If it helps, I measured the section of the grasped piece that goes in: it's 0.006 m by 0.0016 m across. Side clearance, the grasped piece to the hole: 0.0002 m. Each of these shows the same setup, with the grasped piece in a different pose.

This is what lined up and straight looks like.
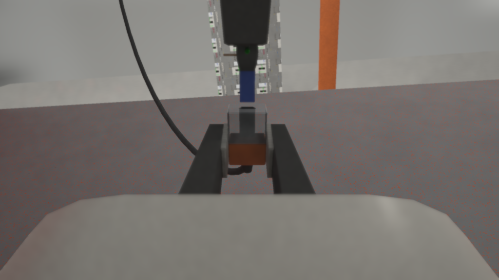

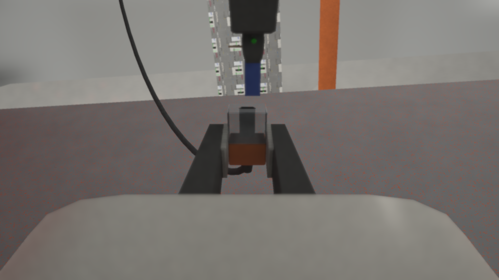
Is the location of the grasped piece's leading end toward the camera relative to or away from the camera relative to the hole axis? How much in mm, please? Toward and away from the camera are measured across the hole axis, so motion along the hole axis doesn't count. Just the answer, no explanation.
2.3 mm toward

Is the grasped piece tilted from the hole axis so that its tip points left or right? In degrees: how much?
0.1° left
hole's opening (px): [247, 107]

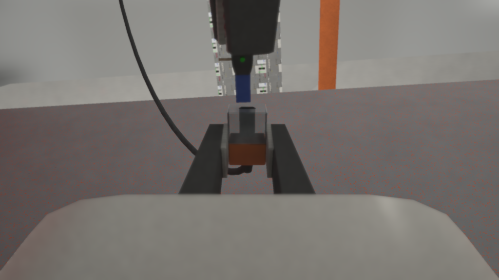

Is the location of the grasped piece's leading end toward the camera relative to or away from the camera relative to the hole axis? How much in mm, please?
3.5 mm away

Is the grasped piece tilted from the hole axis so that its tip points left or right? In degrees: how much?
1.0° right
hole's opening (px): [247, 107]

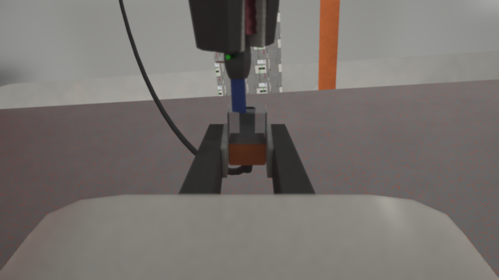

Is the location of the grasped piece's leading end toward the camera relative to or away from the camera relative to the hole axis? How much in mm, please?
8.0 mm toward

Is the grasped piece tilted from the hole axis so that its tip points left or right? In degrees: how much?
1.8° right
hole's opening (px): [247, 107]

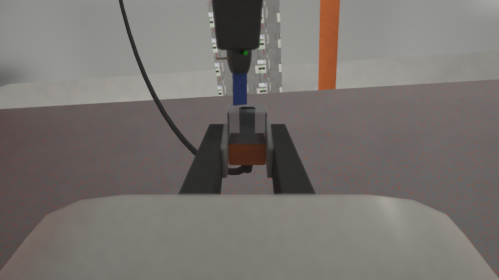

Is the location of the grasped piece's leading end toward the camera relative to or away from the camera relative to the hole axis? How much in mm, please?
0.1 mm away

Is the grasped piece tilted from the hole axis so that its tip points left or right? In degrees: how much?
0.2° left
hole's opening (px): [247, 107]

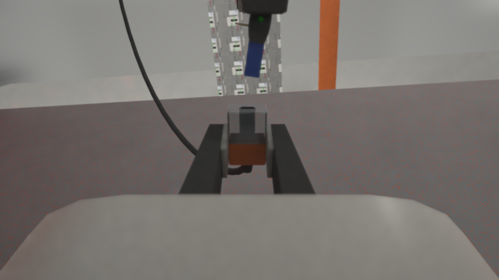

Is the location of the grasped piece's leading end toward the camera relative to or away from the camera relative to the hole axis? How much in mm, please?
1.2 mm away

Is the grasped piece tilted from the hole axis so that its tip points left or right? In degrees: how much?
8.4° left
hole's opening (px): [247, 107]

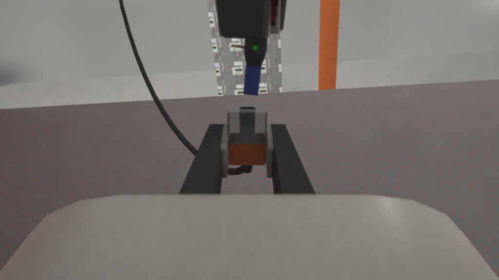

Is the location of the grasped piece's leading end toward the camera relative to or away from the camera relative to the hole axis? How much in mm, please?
0.1 mm away

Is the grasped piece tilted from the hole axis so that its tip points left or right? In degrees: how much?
5.1° left
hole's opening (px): [247, 107]

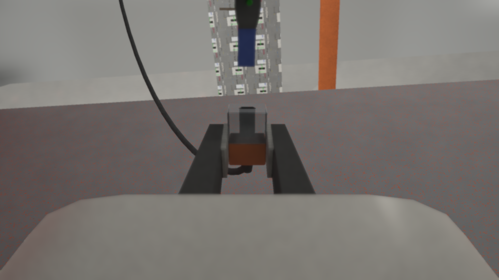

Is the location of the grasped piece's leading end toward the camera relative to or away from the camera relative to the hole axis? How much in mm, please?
8.2 mm toward

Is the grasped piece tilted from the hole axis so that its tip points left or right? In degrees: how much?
1.4° left
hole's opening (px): [247, 107]
